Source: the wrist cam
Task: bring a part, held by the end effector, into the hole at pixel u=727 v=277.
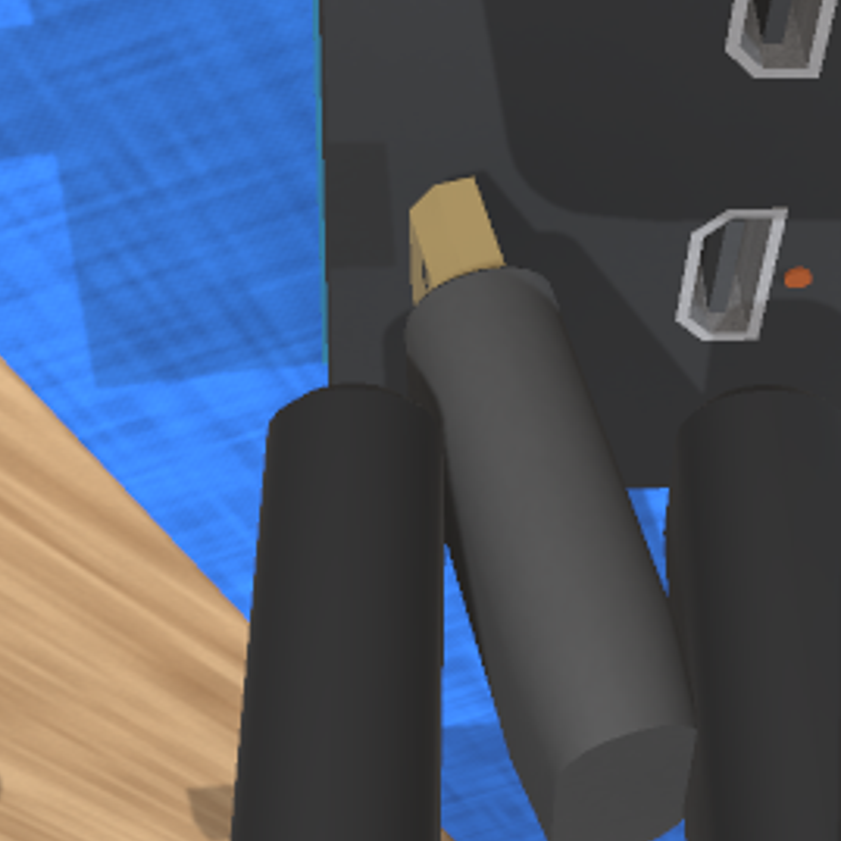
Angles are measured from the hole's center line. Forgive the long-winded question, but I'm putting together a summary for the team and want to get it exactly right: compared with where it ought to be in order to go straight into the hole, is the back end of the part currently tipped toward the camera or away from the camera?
Away
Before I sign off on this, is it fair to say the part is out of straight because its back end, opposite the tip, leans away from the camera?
Yes
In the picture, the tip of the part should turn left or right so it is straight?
right
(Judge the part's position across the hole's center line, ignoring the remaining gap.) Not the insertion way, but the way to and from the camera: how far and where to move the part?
11.9 mm farther from the camera
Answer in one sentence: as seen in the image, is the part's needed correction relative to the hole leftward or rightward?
Its needed correction is rightward.
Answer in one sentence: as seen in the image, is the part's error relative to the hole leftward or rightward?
Its error is leftward.
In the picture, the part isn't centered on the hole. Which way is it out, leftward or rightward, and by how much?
Leftward, 20.1 mm
